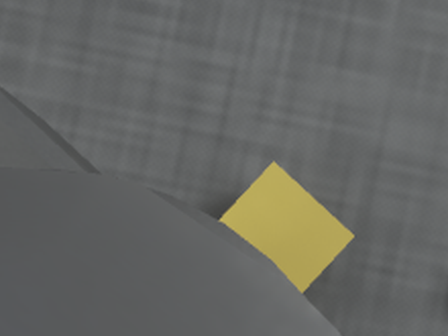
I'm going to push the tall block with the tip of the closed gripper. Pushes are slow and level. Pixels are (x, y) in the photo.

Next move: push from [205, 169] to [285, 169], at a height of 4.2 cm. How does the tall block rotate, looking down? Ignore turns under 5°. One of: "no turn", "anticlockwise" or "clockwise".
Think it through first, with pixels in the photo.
In the photo, it goes mostly right.
The center of mass is at [272, 243].
The push's line passes above the center of mass.
Pushing right, above the center of mass, turns it clockwise.
Answer: clockwise
